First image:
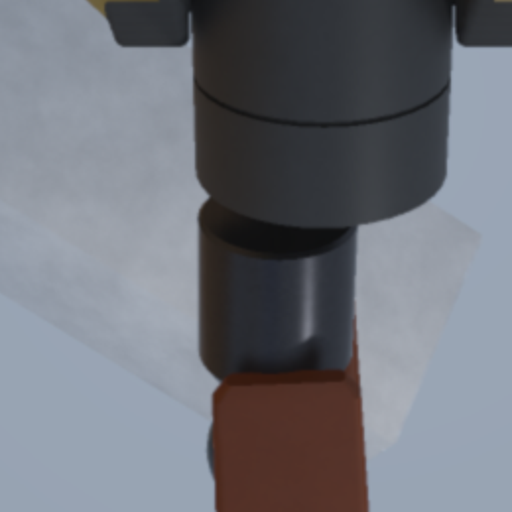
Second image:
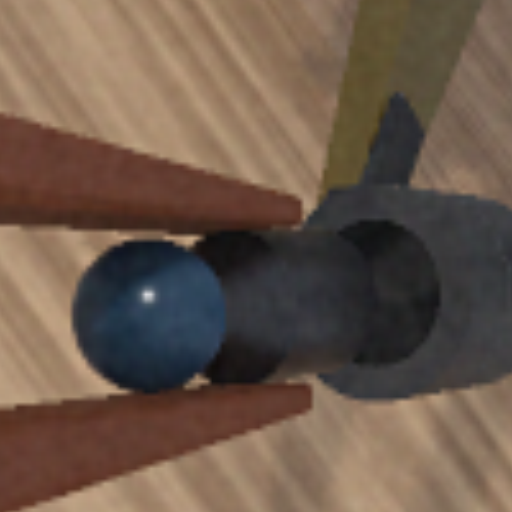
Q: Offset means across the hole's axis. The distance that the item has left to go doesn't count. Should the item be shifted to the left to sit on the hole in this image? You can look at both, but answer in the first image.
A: No
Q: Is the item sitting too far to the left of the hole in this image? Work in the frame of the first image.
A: Yes
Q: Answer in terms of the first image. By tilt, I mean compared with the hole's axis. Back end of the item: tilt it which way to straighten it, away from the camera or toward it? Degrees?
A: Toward the camera, 2°
